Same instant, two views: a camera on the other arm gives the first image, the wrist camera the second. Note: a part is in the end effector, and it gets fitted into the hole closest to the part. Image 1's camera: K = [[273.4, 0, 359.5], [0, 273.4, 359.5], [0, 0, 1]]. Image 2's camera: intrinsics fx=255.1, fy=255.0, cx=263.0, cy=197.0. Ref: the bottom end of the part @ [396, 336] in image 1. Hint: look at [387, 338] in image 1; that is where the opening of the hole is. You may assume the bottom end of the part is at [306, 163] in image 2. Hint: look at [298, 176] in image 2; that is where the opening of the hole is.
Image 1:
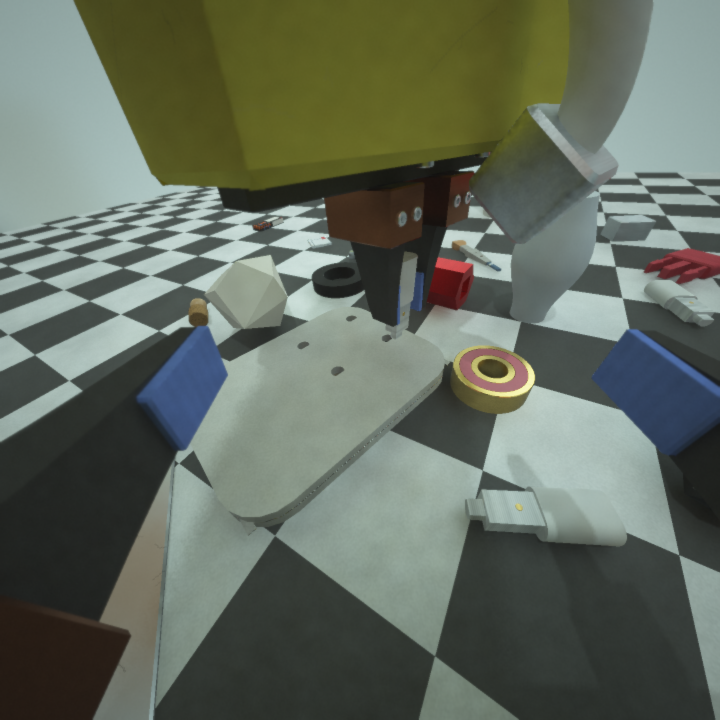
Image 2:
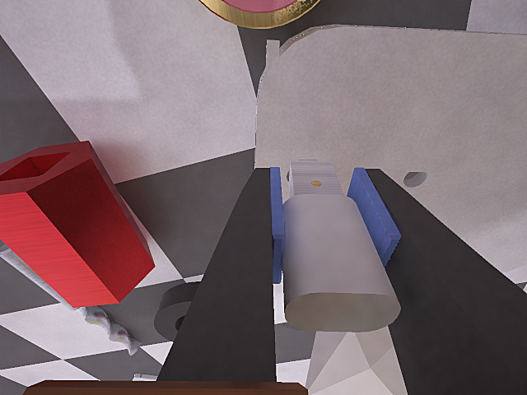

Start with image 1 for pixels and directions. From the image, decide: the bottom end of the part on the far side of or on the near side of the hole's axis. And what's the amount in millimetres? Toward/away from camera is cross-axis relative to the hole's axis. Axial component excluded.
5.3 mm to the near side

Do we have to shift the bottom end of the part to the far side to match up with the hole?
Yes

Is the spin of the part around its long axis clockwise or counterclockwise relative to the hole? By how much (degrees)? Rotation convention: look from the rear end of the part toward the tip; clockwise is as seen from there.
2° counterclockwise

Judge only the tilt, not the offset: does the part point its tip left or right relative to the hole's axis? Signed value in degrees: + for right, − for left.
-3

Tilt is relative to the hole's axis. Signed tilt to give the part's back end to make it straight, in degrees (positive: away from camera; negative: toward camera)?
-3°

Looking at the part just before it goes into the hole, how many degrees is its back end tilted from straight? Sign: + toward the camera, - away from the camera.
-3°

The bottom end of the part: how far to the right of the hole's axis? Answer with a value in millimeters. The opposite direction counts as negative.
4.8
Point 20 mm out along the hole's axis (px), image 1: [387, 307]
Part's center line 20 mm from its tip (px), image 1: [398, 302]
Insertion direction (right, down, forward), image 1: [0.07, 0.75, 0.66]
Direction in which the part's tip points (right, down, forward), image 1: [0.02, 0.78, 0.63]
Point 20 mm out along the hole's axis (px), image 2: [310, 220]
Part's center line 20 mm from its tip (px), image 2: [317, 211]
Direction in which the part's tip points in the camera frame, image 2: [0.03, -0.59, 0.80]
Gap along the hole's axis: 5.2 mm
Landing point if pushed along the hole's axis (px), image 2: [303, 154]
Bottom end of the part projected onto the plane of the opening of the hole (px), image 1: [396, 344]
